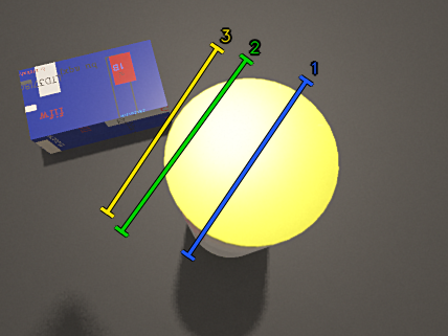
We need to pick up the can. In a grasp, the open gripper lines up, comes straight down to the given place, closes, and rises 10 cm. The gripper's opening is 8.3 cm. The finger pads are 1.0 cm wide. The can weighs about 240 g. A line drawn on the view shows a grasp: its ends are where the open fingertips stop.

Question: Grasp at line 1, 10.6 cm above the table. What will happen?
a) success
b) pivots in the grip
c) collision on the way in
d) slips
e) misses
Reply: a
